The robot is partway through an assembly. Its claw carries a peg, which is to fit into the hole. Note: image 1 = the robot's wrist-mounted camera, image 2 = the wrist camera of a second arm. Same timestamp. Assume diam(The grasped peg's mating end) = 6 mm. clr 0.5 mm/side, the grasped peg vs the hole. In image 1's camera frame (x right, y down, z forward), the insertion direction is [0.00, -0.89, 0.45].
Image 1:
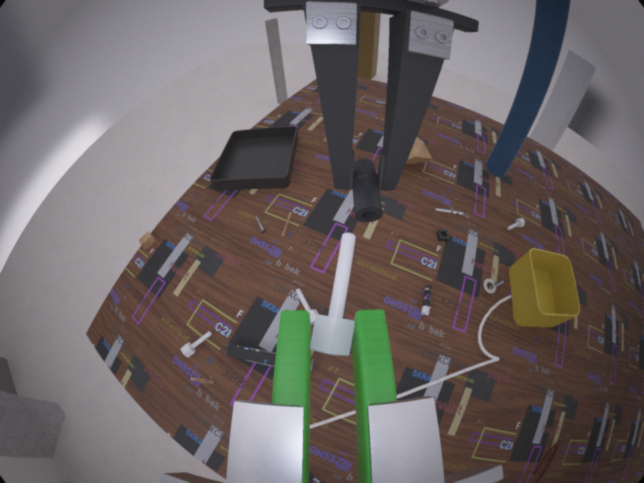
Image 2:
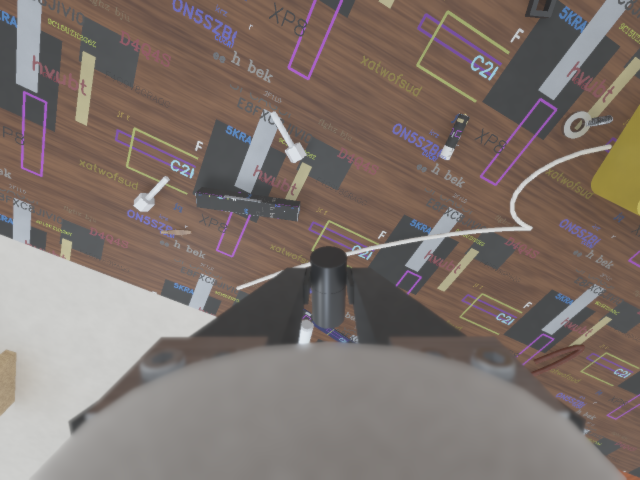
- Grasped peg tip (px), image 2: [306, 324]
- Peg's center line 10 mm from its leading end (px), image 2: [303, 336]
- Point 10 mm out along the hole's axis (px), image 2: [328, 332]
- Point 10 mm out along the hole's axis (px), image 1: [371, 234]
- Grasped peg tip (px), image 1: [349, 234]

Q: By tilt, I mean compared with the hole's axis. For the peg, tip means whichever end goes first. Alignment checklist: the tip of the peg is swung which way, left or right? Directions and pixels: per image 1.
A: right

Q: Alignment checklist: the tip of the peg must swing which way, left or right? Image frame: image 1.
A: left
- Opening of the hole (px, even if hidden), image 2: [328, 315]

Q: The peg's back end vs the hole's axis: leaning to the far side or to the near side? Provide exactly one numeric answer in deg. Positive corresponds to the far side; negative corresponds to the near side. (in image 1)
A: 7

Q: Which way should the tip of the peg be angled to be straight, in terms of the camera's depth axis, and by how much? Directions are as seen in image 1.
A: Away from the camera, 7°
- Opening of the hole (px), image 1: [368, 215]
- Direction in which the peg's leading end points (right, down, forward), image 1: [0.18, -0.94, 0.30]
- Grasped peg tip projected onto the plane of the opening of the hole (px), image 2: [306, 310]
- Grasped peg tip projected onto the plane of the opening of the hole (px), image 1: [348, 218]

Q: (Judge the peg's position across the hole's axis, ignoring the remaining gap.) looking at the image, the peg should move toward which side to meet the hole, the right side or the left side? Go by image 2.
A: the right side

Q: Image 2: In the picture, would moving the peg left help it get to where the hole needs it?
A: No
